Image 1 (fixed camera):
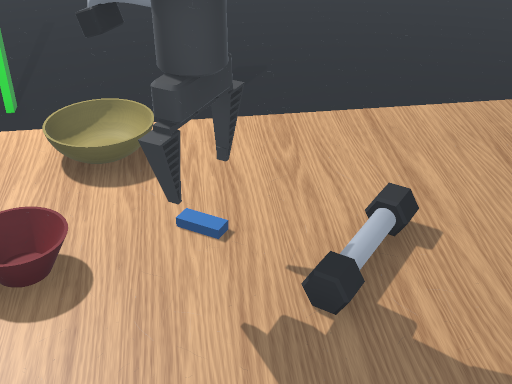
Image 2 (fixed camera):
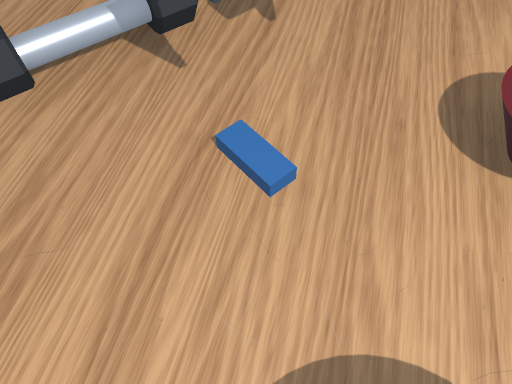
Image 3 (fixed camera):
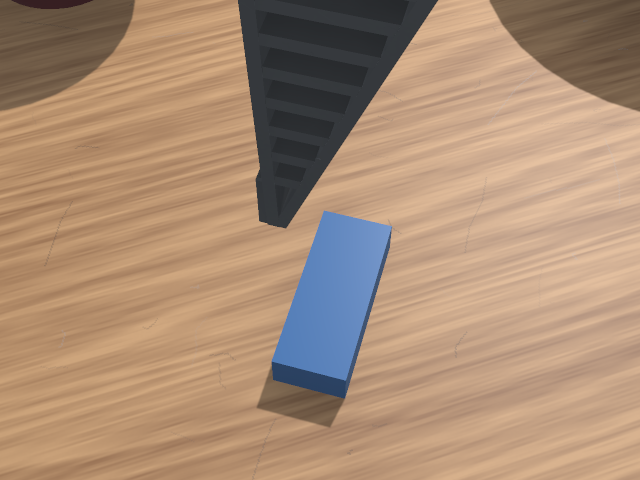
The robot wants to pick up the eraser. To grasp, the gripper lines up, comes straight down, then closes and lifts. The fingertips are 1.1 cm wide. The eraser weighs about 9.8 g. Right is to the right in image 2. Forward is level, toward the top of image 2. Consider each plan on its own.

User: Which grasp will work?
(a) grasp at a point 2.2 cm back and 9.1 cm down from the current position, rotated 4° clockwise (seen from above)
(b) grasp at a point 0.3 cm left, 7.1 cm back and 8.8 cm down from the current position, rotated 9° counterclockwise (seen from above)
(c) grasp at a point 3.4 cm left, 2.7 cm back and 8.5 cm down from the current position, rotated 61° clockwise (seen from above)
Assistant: (b)

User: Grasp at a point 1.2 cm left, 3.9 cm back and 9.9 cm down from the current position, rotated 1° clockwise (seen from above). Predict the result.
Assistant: A finger hits the table on the way in.

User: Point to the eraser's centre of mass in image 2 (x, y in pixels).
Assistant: (254, 156)

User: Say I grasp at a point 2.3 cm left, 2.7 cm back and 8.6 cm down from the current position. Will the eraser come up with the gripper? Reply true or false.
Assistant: true

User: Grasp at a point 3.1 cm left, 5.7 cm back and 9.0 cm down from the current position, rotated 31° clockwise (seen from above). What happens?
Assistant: It's held firmly, and lifts cleanly.

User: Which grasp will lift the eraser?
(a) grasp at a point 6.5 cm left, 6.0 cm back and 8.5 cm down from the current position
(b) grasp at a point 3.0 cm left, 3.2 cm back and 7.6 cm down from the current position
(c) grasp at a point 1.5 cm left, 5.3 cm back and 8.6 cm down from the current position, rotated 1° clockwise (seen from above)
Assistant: (c)
